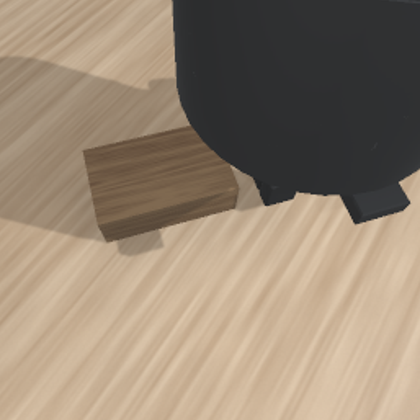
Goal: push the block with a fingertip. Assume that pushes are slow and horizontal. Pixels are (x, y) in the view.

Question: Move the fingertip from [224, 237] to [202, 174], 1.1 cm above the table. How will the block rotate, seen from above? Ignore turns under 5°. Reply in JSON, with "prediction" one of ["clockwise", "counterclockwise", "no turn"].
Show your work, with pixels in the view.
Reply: In the view, it goes mostly up.
The center of mass is at [160, 180].
The push's line passes right of the center of mass.
Pushing up, right of the center of mass, turns it counterclockwise.
Answer: {"prediction": "counterclockwise"}
